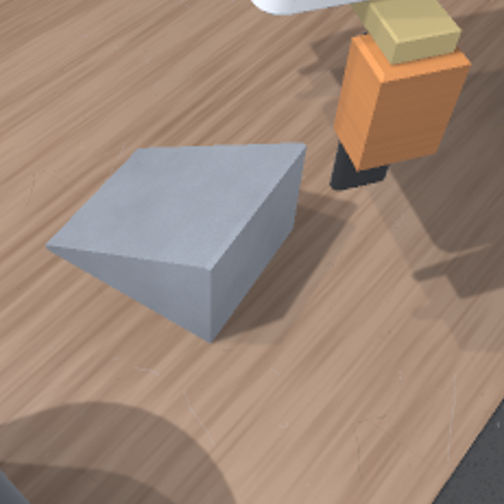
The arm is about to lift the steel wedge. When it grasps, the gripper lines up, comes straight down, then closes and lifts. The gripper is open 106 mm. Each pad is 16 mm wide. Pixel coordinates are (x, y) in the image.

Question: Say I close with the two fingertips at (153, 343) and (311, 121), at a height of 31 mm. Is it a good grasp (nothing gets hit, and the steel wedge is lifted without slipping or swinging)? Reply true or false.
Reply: true
